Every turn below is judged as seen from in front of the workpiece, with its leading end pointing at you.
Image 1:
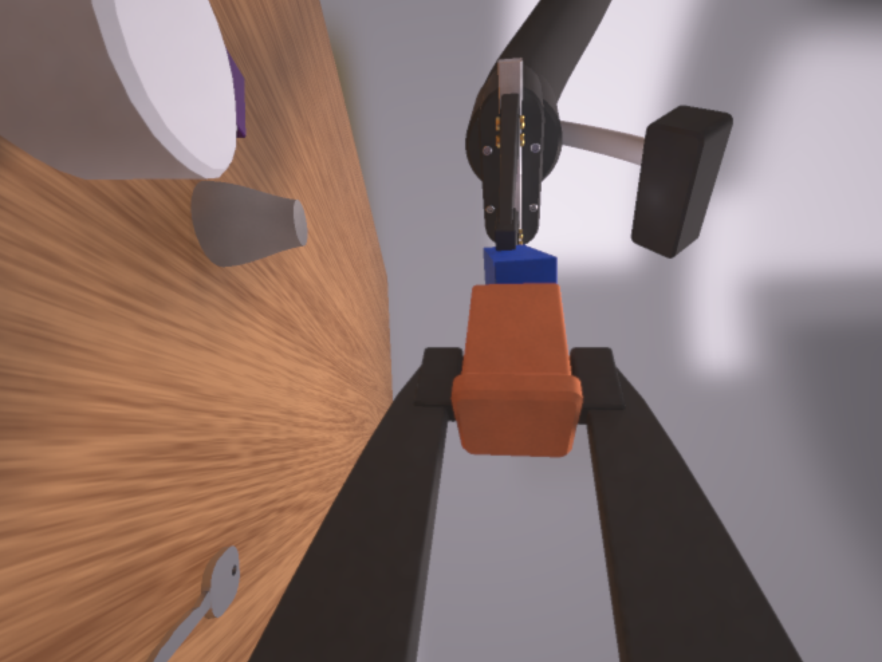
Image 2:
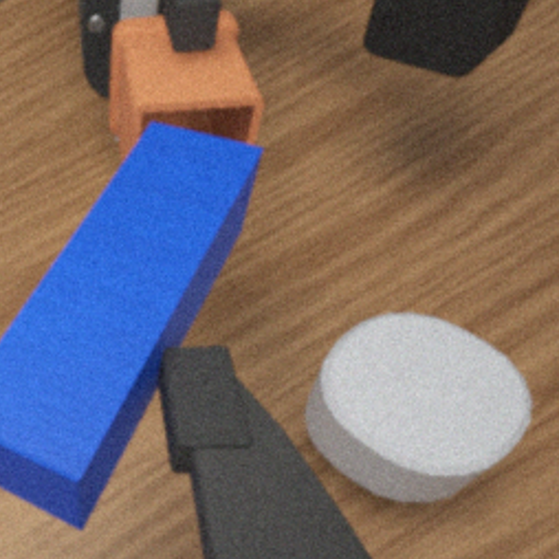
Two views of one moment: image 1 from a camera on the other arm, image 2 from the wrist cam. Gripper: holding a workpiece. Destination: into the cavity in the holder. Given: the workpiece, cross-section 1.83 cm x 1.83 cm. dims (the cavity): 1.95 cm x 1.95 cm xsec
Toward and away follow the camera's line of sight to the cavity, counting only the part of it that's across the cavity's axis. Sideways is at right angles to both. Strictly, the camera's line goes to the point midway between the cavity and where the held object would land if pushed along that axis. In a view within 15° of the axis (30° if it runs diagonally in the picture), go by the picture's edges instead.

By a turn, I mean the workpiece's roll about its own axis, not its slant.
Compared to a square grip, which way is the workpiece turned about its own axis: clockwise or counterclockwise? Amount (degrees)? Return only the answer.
2° clockwise
